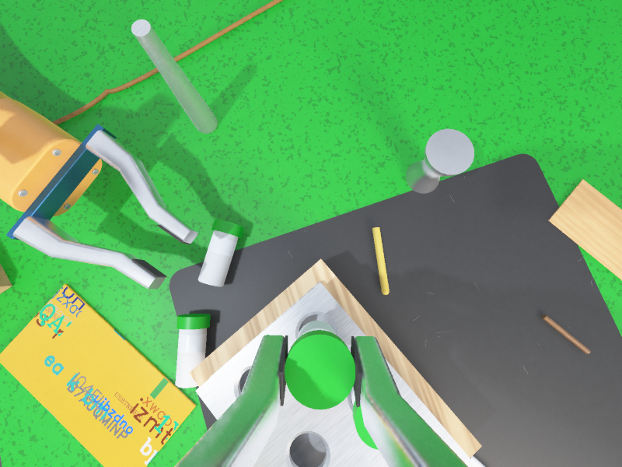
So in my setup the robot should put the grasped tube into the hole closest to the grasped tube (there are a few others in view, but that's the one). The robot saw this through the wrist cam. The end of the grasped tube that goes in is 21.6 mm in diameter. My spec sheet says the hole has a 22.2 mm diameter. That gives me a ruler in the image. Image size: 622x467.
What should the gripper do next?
It's lined up and straight, so guide it straight in.
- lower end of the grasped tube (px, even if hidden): [317, 340]
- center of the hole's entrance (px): [316, 333]
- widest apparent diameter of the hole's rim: 37 px
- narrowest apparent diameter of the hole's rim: 36 px
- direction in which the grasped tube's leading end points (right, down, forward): [0.00, 0.15, 0.99]
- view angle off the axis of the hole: 9.8 degrees

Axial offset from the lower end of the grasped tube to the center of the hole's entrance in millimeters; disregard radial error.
Can't tell exactly from nearly end-on: roughly 9 to 29 mm. A side view would settle it.
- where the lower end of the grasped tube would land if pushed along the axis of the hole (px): [316, 333]
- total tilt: 0.4 degrees
